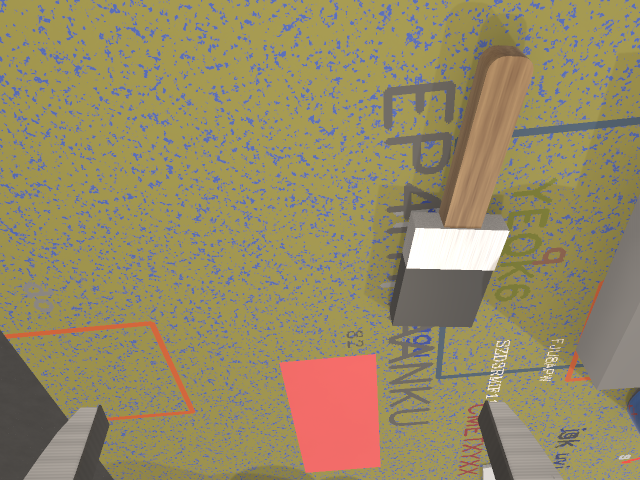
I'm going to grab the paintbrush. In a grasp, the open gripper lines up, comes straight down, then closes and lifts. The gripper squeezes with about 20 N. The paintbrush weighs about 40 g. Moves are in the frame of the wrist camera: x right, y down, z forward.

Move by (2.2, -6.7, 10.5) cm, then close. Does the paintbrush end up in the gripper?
No.

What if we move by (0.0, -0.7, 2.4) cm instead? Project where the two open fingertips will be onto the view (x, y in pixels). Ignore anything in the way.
(140, 362) and (456, 359)

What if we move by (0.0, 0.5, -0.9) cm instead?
(89, 451) and (492, 444)

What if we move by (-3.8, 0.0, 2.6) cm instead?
(17, 384) and (332, 381)

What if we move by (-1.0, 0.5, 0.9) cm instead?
(82, 421) and (434, 416)
